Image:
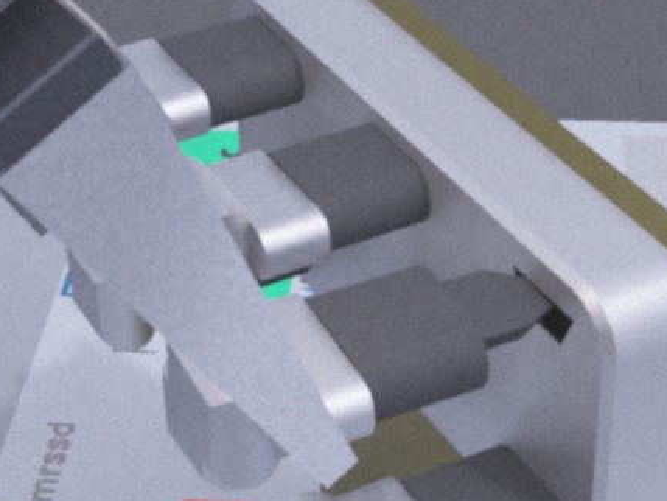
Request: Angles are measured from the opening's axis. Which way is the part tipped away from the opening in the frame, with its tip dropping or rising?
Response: dropping

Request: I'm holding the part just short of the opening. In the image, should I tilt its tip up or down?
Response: Up

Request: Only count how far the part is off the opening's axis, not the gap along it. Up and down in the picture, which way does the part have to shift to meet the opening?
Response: Down

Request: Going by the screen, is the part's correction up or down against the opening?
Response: The correction is down on the screen.

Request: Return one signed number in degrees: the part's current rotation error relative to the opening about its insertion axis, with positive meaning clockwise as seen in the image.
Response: 5.6
